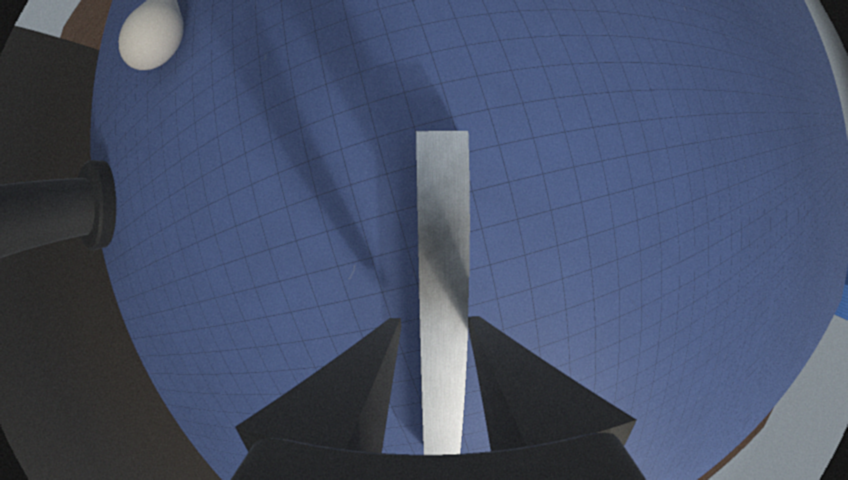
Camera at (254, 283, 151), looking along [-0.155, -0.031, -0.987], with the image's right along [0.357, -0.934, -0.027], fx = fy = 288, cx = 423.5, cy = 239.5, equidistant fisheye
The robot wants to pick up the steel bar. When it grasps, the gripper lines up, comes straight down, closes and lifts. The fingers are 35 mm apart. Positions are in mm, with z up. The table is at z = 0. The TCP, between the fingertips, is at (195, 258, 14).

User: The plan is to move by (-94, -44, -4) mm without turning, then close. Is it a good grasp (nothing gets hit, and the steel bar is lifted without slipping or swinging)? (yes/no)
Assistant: no

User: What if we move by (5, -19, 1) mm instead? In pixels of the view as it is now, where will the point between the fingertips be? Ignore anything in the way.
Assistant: (471, 325)

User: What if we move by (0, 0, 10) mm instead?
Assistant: (434, 330)
